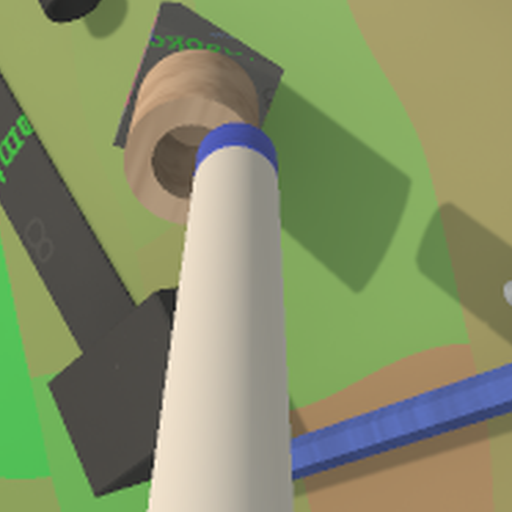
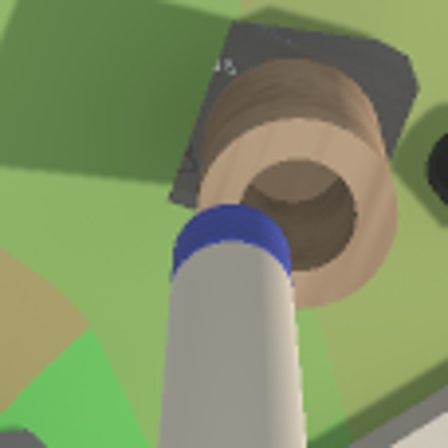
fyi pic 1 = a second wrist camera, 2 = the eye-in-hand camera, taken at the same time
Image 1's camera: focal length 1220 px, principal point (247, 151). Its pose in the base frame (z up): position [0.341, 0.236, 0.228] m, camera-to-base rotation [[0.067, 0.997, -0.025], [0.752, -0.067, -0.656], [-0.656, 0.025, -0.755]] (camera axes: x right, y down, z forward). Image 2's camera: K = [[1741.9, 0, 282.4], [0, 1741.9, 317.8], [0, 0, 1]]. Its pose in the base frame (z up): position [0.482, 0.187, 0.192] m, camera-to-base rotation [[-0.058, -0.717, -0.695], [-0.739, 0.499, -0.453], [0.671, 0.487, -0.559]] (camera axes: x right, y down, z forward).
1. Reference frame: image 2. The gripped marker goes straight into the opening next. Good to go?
No. Shift the gripped marker 9 mm right and 3 mm toward the camera. Then push it straight in.
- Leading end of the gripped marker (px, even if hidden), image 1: (237, 158)
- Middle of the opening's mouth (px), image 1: (192, 162)
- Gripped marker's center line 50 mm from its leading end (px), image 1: (231, 275)
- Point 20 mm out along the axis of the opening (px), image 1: (187, 204)
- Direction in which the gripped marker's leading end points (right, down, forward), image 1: [0.01, -0.33, 0.94]
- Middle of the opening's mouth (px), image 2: (297, 216)
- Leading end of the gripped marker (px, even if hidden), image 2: (231, 255)
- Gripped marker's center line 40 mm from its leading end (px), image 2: (232, 394)
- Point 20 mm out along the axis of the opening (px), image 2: (301, 270)
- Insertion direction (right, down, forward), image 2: [-0.02, -0.37, 0.93]
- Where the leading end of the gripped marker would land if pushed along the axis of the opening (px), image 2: (231, 239)
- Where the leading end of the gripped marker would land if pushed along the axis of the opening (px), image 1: (237, 146)
